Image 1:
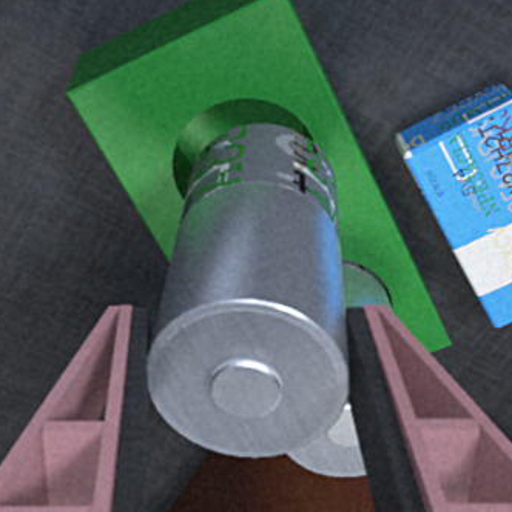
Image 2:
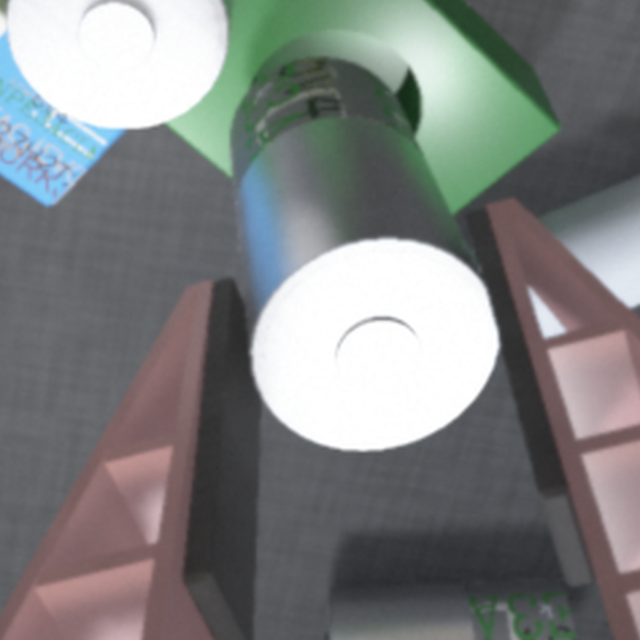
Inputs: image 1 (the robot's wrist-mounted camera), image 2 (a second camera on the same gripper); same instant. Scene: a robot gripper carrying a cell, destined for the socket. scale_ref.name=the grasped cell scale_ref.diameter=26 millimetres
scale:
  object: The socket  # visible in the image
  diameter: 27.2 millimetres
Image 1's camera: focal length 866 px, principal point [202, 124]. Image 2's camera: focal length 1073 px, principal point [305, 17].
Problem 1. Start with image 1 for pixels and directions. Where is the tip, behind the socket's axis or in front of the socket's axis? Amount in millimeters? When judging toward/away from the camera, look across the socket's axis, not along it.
Behind, 1.0 mm
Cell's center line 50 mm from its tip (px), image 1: [246, 384]
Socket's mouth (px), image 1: [244, 165]
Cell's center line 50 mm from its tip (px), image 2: [376, 349]
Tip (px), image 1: [262, 187]
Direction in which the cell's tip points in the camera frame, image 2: [-0.11, -0.33, 0.94]
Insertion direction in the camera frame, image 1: [-0.01, -0.40, 0.92]
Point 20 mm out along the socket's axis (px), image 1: [251, 219]
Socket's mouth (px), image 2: [334, 110]
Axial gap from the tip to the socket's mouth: 7.8 mm
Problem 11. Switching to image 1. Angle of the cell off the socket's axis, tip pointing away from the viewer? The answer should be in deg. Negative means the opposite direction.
-1
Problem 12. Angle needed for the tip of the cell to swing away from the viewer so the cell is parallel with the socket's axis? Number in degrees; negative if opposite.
1
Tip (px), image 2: [317, 137]
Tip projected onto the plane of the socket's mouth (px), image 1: [259, 168]
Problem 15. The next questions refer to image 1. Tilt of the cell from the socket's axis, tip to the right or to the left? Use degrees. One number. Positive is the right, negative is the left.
7
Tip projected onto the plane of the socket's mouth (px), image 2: [316, 112]
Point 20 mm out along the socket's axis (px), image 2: [340, 180]
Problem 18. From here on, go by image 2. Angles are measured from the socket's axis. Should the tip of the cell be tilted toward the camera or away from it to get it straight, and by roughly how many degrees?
Toward the camera, 4°
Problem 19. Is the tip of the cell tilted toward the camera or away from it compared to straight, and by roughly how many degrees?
Away from the camera, 4°
